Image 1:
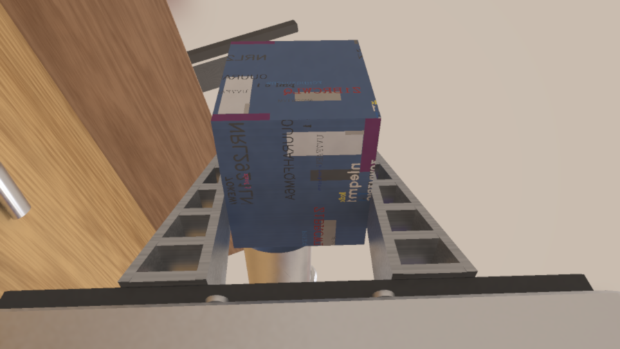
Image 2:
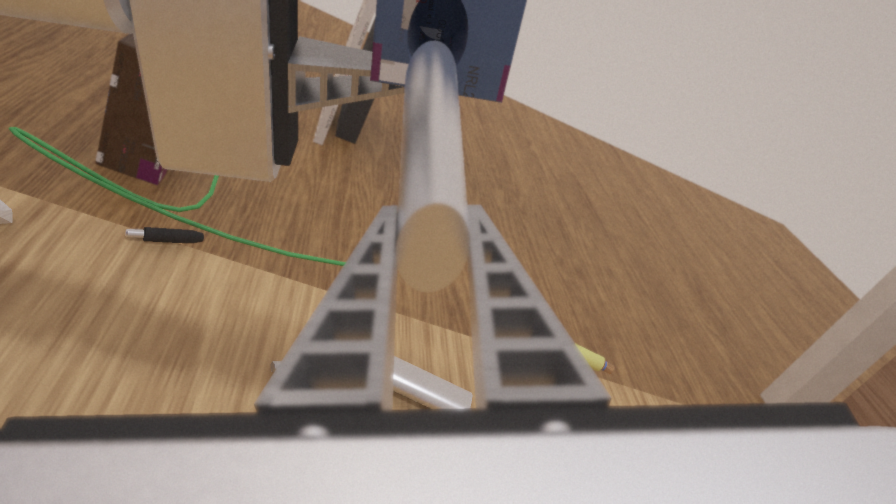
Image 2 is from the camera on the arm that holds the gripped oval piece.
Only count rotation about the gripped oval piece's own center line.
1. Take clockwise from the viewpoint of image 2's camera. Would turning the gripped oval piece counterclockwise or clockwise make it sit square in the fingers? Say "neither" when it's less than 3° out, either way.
counterclockwise
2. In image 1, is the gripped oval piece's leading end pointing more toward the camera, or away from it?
toward
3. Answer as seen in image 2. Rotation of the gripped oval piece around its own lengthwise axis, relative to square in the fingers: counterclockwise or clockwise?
clockwise
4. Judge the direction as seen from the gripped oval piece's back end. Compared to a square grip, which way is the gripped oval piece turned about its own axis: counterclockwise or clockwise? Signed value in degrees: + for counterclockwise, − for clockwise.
-7
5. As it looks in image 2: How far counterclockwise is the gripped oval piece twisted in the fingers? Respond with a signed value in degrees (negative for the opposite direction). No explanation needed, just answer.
-7
